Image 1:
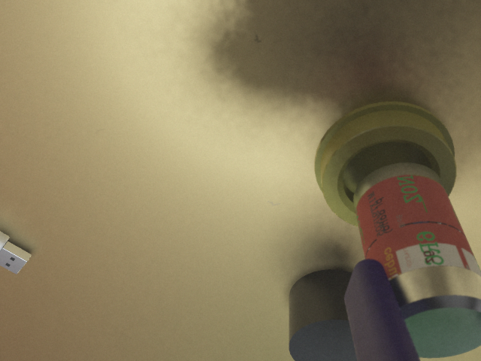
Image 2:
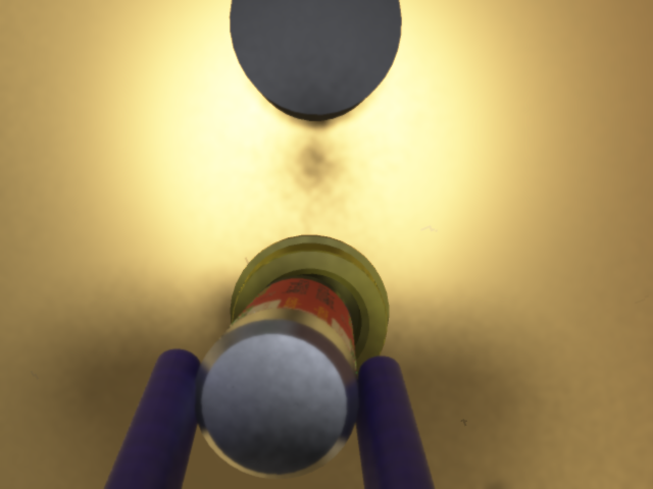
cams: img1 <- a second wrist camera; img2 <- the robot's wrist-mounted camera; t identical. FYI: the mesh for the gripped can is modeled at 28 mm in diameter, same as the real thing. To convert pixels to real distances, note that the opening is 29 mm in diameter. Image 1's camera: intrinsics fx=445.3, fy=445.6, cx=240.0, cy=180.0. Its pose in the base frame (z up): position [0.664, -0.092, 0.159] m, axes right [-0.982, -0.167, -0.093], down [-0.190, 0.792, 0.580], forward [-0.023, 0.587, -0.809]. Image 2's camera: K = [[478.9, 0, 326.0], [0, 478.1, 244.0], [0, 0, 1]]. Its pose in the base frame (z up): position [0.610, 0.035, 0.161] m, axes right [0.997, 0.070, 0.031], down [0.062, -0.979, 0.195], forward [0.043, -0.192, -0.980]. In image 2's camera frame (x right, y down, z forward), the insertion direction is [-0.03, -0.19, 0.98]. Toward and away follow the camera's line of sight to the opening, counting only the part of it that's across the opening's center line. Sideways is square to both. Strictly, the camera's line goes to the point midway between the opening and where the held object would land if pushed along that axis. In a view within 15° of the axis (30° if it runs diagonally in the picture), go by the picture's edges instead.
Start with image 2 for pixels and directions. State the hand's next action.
Tilt the gripped can's tail end 4 degrees right and 6 degrees away from the camera, pivoting on its leading end. Move the gripped can 3 mm right and 1 mm away from the camera. Then guide it straight in.
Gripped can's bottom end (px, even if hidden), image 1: [395, 191]
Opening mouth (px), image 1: [387, 182]
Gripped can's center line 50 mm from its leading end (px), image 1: [439, 331]
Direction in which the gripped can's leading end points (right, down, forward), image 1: [0.04, -0.67, 0.74]
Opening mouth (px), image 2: [309, 326]
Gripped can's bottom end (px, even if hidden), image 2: [300, 325]
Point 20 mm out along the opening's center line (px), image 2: [309, 357]
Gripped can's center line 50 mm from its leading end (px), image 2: [274, 402]
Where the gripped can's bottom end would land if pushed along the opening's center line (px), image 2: [300, 321]
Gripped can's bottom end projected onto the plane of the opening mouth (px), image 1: [394, 186]
